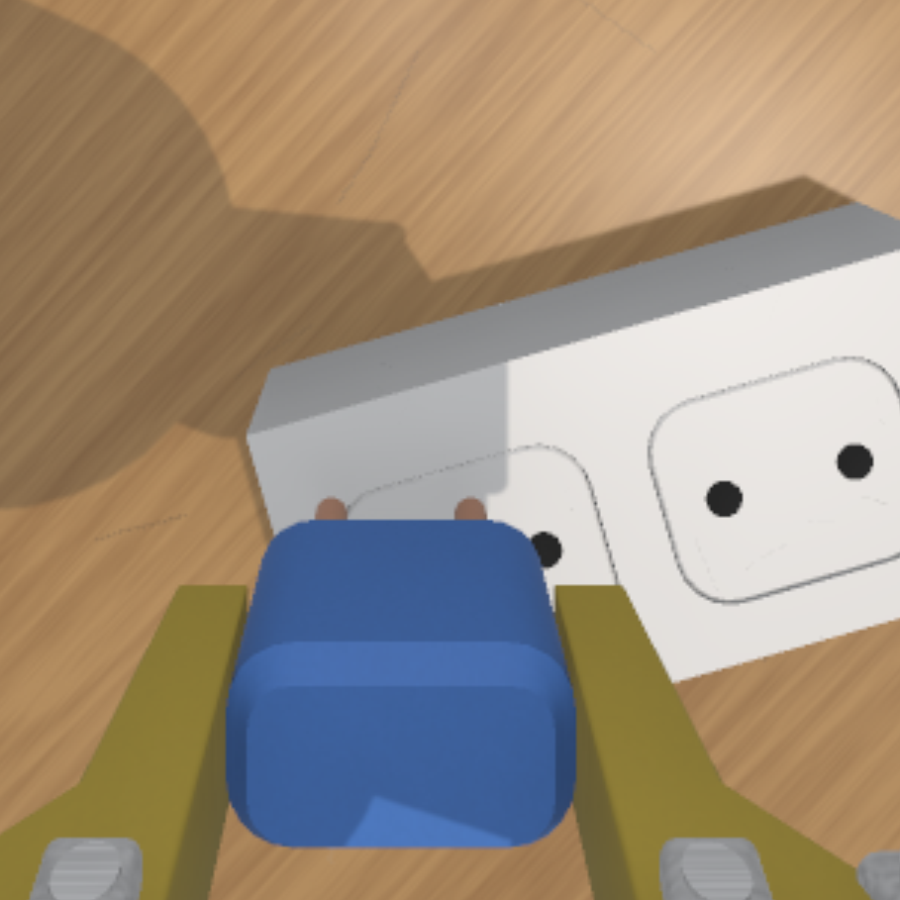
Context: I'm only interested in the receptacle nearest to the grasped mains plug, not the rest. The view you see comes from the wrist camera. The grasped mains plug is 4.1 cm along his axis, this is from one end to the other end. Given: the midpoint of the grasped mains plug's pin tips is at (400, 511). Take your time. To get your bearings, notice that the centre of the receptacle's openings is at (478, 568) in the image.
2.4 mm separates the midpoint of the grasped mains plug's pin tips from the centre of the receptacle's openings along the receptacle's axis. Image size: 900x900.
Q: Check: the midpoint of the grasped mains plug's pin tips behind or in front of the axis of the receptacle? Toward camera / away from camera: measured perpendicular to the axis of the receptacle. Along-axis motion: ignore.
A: In front

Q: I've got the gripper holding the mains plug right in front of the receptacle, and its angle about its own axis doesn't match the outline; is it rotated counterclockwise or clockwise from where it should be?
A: It's rotated 16° clockwise from where it should be.

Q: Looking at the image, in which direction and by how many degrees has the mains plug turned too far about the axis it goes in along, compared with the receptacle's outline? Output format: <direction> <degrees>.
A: clockwise 16

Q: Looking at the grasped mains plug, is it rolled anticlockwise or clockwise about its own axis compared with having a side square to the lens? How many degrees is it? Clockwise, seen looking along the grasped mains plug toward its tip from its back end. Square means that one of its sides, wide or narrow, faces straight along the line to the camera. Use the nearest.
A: 0 degrees
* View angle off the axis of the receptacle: 33 degrees
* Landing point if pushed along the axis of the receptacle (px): (400, 501)
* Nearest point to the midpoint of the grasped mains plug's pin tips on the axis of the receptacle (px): (480, 579)
